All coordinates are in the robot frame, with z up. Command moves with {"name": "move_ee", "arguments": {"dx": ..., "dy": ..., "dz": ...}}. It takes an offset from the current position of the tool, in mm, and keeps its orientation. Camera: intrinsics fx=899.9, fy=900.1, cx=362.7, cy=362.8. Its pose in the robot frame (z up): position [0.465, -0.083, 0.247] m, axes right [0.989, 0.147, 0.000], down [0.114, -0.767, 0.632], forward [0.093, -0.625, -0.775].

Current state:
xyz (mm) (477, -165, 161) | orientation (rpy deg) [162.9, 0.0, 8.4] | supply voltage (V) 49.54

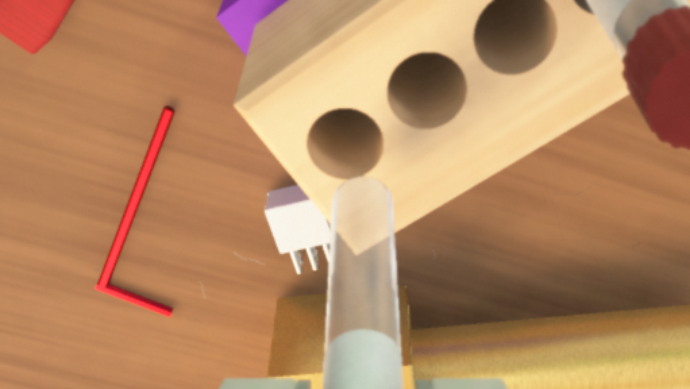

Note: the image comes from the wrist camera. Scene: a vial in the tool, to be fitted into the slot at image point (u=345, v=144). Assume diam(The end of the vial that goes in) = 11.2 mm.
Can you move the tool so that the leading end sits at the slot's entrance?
{"name": "move_ee", "arguments": {"dx": -4, "dy": 6, "dz": -11}}
